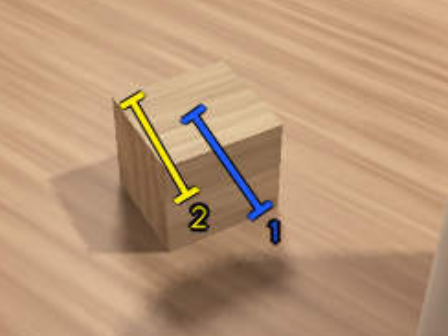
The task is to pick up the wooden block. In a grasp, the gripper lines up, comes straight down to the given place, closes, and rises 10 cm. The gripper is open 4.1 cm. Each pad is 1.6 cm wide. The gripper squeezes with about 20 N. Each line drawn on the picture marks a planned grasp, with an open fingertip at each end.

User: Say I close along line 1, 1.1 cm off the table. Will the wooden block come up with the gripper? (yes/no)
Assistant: yes
